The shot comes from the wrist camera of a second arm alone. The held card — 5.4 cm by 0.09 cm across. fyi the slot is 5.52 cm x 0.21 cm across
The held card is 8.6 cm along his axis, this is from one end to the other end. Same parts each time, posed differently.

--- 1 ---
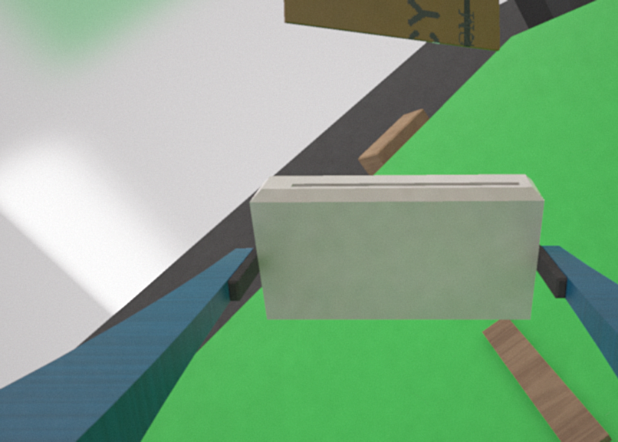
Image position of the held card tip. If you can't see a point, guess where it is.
[402, 38]
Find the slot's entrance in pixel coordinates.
[404, 184]

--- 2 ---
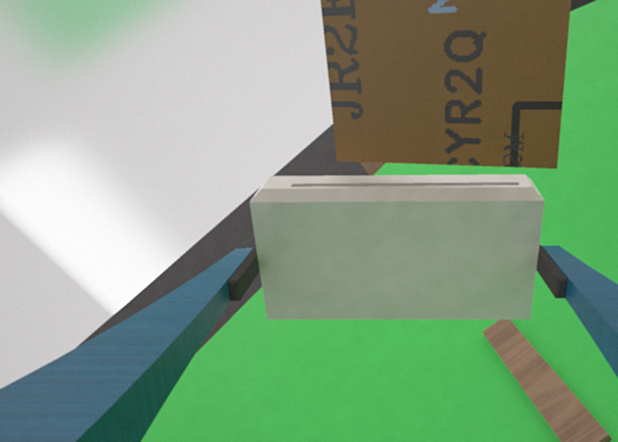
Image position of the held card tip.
[441, 164]
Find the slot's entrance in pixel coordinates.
[404, 184]

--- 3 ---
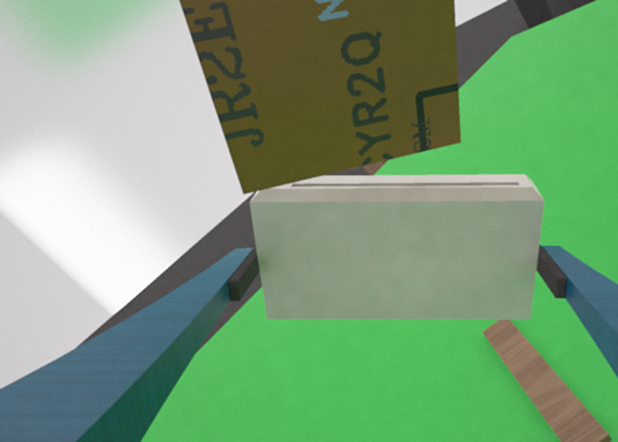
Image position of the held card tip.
[355, 167]
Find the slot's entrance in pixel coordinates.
[404, 184]

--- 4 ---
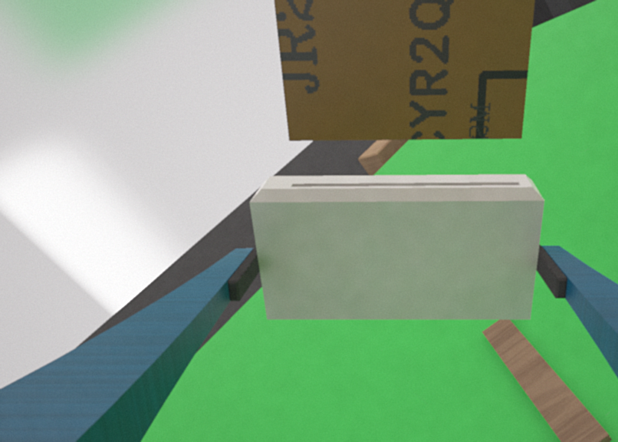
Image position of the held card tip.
[404, 139]
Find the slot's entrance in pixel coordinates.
[404, 184]

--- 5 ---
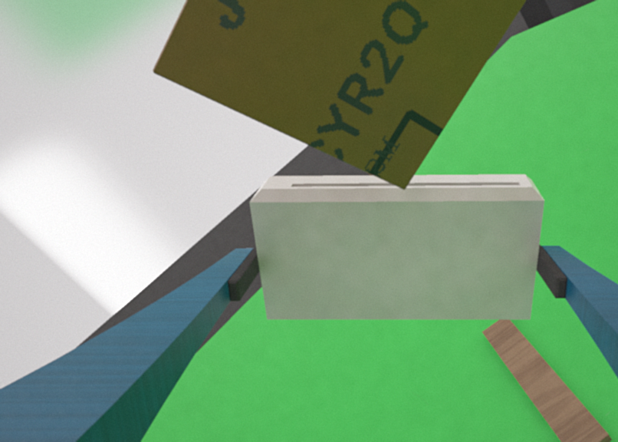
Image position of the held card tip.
[301, 141]
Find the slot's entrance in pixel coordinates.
[404, 184]

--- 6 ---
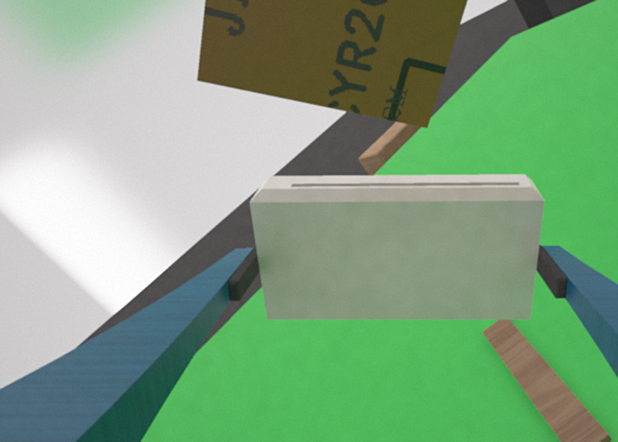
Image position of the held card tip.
[320, 106]
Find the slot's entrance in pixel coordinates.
[404, 184]

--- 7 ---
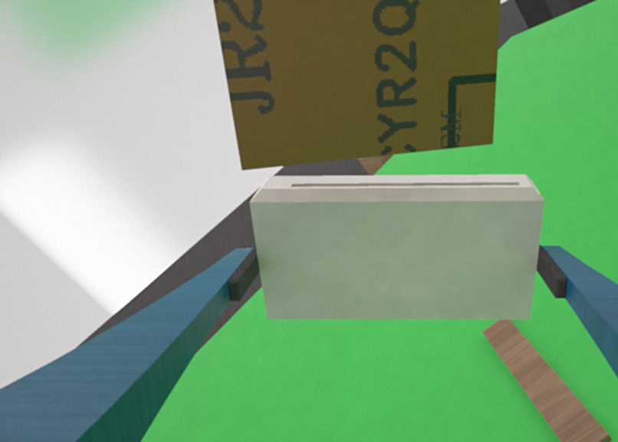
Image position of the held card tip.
[373, 156]
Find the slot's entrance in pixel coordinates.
[404, 184]
